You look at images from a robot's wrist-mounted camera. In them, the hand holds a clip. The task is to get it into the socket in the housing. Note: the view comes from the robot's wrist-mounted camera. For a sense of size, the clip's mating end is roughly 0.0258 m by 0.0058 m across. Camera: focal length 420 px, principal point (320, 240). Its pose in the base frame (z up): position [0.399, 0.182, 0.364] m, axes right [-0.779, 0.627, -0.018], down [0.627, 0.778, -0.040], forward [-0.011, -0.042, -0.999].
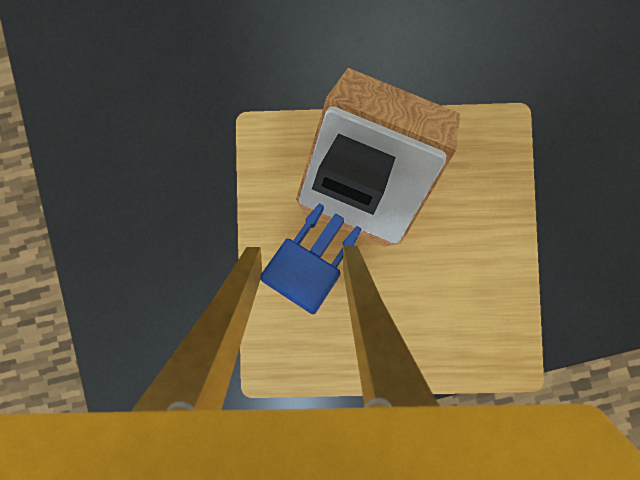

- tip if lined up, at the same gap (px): (336, 214)

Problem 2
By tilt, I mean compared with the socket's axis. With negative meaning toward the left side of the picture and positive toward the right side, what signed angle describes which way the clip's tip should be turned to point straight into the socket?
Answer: -10°

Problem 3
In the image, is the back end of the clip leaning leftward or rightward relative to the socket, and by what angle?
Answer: Leftward, 10°

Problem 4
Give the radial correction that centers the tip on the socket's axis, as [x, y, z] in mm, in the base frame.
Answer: [0.5, -2.2, 0.6]

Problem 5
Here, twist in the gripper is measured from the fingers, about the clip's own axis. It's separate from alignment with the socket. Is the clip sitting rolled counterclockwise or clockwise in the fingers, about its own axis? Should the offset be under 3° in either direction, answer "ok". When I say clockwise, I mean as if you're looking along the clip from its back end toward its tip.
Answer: ok
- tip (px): (339, 217)
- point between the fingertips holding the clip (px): (302, 258)
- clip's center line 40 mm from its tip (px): (292, 287)

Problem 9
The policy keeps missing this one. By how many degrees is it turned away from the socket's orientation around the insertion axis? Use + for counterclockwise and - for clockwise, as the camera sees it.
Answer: 2°

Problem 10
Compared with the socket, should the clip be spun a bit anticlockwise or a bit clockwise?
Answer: clockwise

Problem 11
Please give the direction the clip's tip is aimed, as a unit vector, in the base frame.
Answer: [-0.93, -0.29, -0.22]
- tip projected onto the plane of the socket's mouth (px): (350, 194)

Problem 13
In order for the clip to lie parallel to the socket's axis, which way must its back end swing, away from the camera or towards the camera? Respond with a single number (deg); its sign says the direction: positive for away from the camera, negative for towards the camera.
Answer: -32

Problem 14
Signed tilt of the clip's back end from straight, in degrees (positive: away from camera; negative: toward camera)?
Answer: +32°

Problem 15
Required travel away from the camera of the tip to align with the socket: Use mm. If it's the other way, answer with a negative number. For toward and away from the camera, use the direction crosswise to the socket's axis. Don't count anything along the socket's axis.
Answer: -0.8

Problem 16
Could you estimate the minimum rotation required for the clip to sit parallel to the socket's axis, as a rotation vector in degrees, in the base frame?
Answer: [8, -31, 8]
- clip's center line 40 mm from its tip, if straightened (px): (314, 275)
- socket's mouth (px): (346, 191)
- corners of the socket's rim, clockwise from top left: (324, 176), (373, 196), (368, 206), (320, 186)
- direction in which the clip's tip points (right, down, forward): [0.55, -0.80, 0.25]
